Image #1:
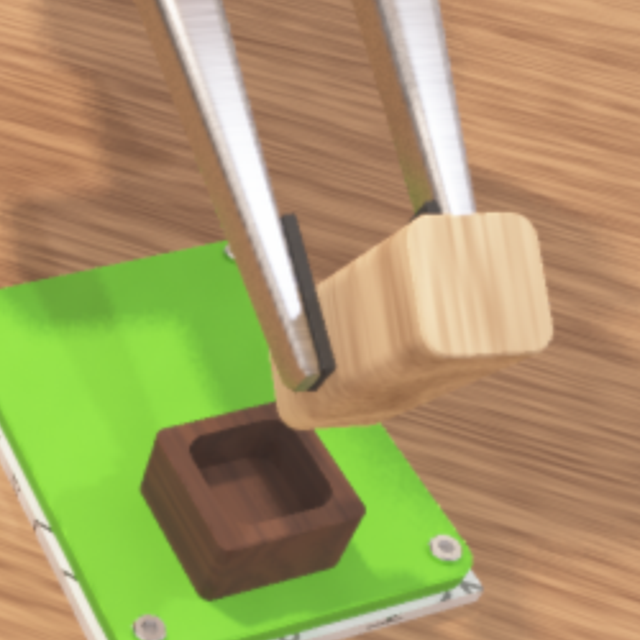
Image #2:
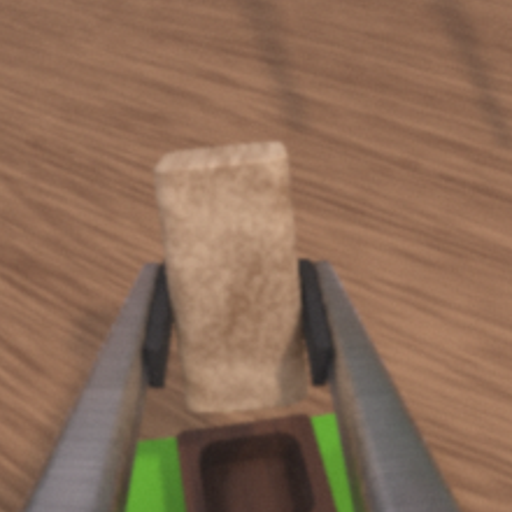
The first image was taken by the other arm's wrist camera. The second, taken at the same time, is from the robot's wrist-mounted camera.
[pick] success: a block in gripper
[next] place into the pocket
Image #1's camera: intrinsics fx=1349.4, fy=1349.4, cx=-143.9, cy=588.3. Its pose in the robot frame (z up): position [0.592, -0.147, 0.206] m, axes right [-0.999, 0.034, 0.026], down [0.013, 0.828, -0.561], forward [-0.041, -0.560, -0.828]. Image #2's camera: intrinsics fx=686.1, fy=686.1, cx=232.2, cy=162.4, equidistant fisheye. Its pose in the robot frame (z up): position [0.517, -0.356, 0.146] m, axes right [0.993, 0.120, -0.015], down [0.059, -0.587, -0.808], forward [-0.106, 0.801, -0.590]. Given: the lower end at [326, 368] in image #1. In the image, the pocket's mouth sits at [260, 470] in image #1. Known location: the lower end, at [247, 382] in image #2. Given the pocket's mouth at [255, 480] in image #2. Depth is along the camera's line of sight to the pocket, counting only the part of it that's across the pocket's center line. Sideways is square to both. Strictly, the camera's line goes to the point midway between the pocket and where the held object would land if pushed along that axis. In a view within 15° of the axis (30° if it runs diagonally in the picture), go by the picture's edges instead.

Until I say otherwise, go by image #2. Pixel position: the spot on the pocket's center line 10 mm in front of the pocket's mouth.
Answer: [255, 455]

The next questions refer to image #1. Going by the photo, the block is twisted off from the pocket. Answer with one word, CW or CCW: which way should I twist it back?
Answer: CCW

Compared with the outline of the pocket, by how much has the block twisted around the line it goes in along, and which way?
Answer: Clockwise, 9°.

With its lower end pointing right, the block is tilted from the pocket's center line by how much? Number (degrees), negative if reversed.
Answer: -20

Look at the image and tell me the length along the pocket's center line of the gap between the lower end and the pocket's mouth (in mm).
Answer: 29 mm

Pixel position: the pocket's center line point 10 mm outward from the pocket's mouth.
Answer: [276, 432]

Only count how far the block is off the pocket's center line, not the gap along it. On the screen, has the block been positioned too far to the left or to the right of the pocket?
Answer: It has been positioned too far to the right.

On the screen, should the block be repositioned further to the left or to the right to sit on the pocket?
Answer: It should be repositioned further to the left.

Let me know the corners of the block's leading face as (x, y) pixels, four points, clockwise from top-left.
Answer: [262, 311], [373, 306], [391, 424], [279, 431]

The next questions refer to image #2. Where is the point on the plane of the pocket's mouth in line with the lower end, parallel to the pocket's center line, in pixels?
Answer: [247, 466]

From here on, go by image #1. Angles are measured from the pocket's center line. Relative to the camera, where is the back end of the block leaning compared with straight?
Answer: Toward the camera

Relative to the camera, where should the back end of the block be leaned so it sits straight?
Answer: Away from the camera

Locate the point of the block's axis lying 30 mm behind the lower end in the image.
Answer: [445, 303]

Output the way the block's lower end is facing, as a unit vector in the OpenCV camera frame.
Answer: [-0.19, 0.13, 0.97]

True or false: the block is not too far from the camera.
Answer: True

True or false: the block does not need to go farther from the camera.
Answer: False

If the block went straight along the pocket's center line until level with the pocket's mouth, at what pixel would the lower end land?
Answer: [274, 484]

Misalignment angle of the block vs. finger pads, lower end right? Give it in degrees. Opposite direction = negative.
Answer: -6

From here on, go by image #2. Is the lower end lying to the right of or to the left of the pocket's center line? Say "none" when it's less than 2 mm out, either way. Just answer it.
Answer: none

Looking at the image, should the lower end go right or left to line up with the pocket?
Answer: Right
